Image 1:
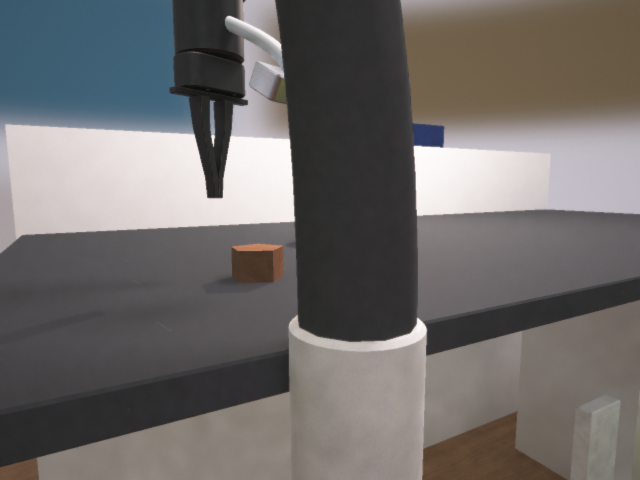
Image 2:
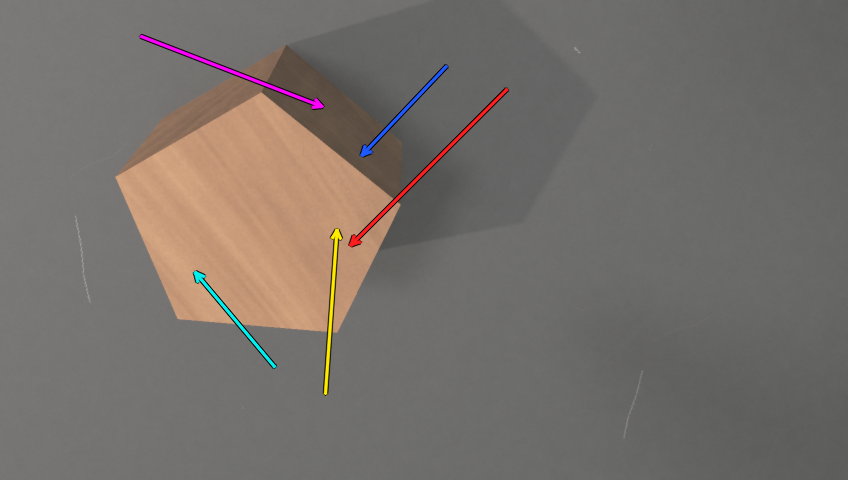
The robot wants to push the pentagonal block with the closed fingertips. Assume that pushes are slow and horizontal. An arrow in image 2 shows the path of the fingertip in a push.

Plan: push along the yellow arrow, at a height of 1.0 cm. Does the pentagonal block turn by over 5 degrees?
Yes
